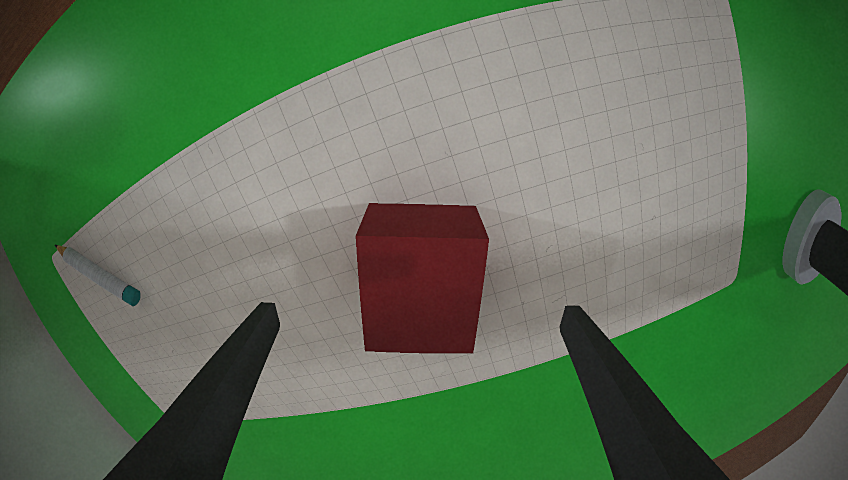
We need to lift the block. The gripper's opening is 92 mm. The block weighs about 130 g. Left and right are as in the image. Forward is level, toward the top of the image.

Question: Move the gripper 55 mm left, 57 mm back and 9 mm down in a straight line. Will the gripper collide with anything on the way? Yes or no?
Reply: No
